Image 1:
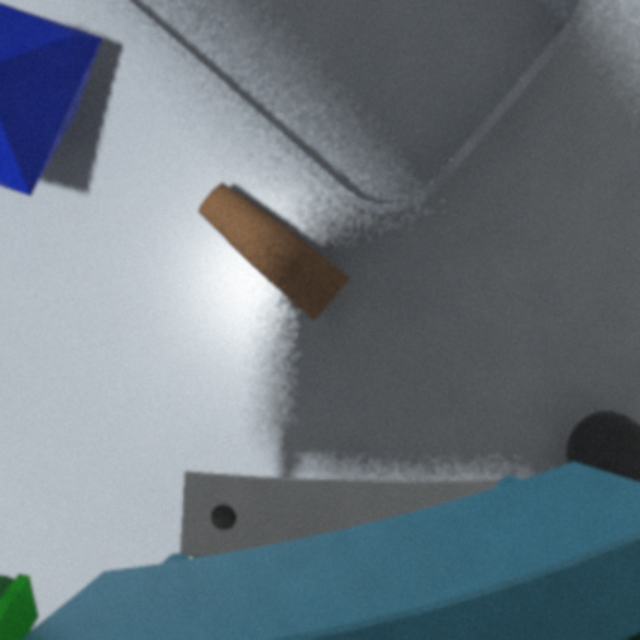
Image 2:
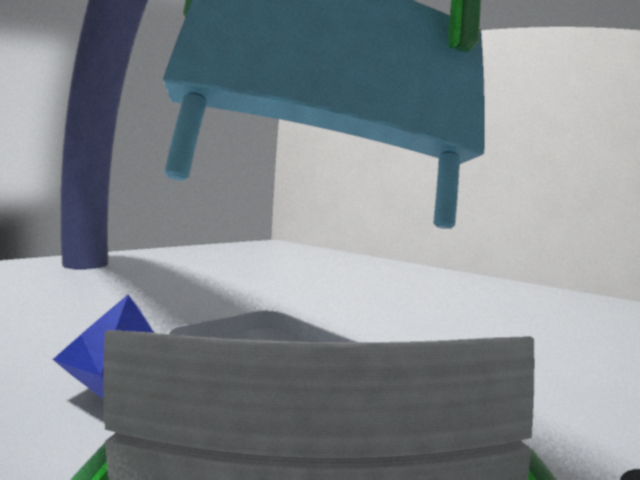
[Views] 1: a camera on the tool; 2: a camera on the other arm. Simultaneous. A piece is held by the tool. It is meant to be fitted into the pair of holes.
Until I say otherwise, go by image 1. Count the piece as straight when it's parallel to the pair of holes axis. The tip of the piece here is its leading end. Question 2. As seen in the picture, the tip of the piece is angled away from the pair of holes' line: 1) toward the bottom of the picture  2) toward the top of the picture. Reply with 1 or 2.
2

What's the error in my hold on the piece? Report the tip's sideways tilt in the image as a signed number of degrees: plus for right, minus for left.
-7.2°

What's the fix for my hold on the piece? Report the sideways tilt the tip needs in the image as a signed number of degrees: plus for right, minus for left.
7.2°

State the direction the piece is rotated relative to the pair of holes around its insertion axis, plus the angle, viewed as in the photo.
counterclockwise, 14.9°

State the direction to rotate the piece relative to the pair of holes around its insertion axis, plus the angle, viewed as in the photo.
clockwise, 14.9°
